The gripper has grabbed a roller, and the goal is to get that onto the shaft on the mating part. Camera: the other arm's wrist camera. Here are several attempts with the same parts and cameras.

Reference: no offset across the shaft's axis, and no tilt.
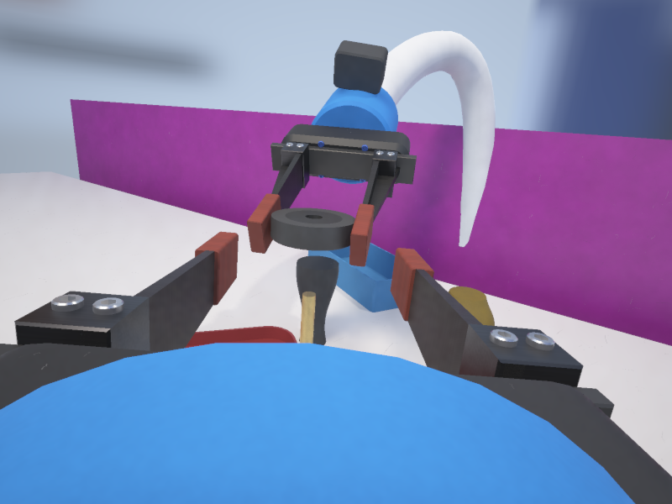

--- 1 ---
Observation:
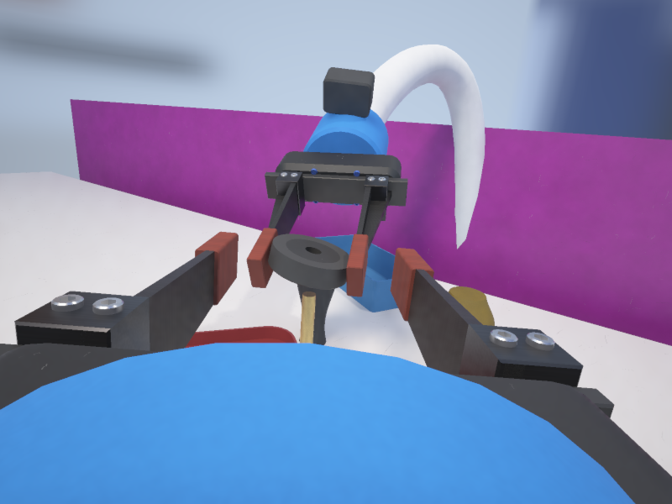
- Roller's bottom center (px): (307, 269)
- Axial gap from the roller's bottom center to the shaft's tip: 16.2 mm

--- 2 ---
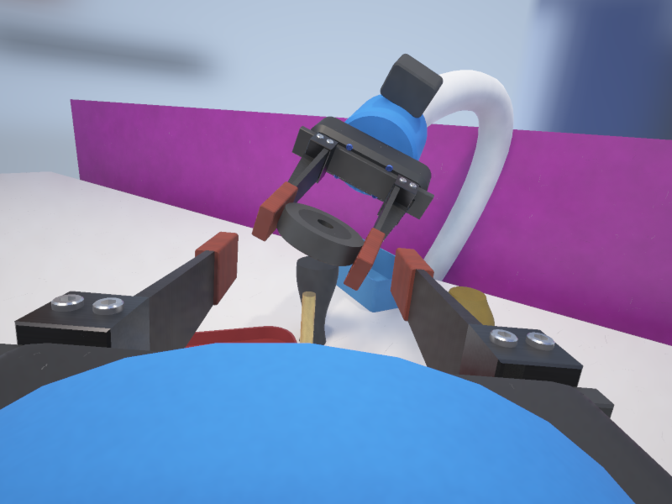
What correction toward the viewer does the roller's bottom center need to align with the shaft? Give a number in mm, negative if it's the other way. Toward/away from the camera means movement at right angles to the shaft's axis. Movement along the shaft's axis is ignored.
-6.3
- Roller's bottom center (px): (315, 243)
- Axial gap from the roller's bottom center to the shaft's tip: 35.4 mm

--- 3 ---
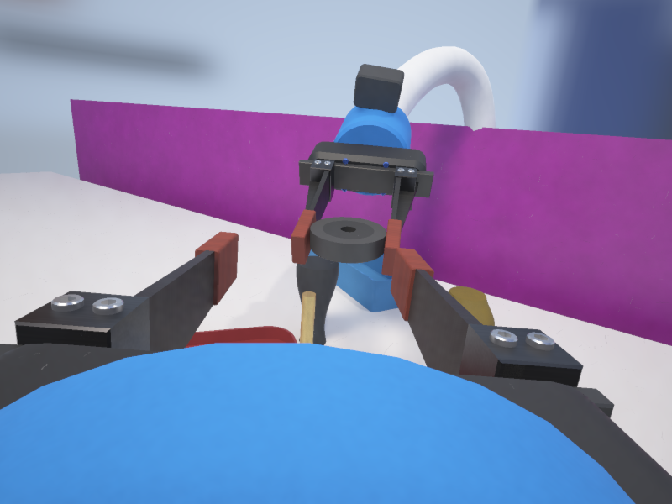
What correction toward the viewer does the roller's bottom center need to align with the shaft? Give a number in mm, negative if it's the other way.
23.8
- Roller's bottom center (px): (347, 247)
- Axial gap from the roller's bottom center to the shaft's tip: 24.9 mm
